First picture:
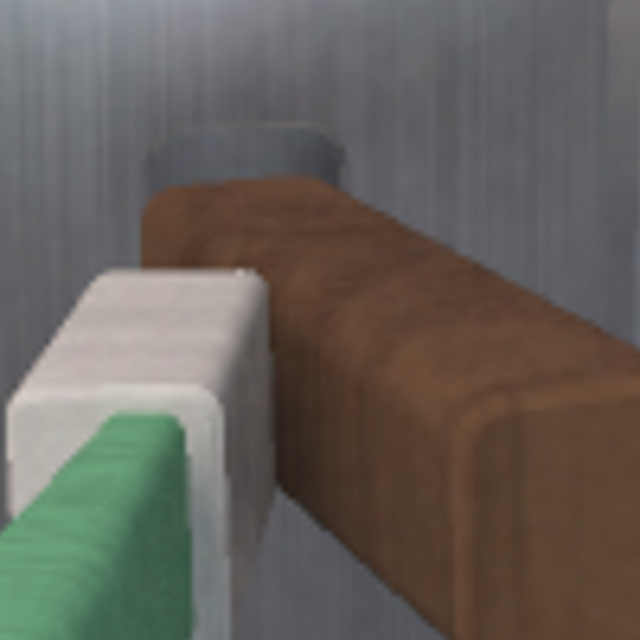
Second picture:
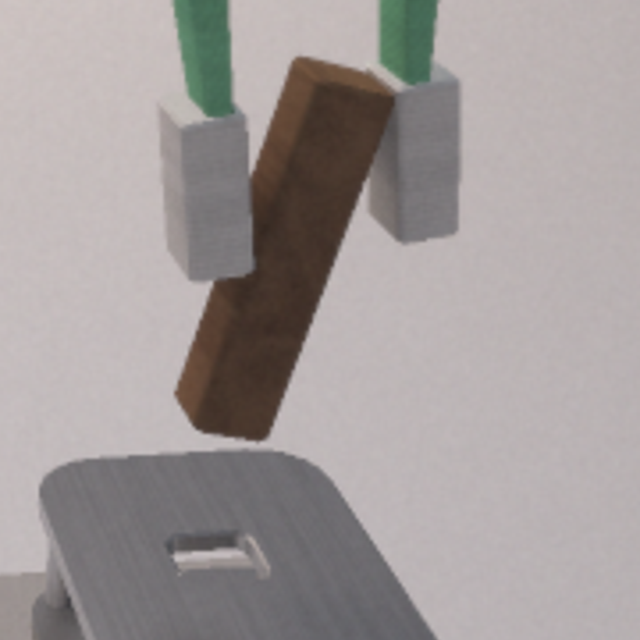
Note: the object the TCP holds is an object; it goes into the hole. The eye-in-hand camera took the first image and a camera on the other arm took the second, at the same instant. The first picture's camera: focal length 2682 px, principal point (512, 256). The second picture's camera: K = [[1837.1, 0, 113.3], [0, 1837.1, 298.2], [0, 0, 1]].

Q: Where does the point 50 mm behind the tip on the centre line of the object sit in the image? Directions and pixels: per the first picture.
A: (586, 521)

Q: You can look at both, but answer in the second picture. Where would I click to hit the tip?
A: (219, 419)

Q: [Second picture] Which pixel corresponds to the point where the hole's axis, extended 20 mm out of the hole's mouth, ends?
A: (230, 433)

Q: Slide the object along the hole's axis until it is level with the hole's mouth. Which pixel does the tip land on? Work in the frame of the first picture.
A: (225, 206)

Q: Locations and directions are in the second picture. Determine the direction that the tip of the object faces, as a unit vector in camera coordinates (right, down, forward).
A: [-0.30, 0.89, 0.34]

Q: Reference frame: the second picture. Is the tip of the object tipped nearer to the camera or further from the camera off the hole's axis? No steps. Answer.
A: nearer

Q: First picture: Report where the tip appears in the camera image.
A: (239, 278)

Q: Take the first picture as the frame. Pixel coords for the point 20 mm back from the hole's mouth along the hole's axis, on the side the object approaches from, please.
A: (263, 291)

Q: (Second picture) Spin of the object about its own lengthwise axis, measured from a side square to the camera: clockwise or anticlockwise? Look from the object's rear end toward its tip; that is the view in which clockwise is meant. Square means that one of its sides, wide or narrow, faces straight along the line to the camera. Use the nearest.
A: anticlockwise

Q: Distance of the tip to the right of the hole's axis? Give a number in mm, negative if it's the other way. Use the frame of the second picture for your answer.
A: -2

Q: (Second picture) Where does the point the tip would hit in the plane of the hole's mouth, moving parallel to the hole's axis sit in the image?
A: (205, 552)

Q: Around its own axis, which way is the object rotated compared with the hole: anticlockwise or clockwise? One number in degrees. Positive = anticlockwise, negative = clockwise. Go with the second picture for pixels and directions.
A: +1

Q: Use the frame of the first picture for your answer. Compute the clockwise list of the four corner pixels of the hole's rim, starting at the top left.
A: (150, 131), (341, 129), (342, 313), (154, 317)

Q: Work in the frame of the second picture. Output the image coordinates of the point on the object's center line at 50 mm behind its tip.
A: (343, 81)

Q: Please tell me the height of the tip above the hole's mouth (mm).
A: 22 mm

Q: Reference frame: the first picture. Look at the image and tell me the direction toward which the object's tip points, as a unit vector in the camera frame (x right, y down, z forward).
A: [-0.38, -0.19, 0.91]

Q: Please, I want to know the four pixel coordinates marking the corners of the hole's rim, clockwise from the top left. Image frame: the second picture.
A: (164, 536), (246, 530), (272, 577), (187, 584)

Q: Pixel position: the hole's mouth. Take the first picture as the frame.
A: (247, 223)

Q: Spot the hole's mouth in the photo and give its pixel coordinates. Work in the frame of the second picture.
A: (217, 556)

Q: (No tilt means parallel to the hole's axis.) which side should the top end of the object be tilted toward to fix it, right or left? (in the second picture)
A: left
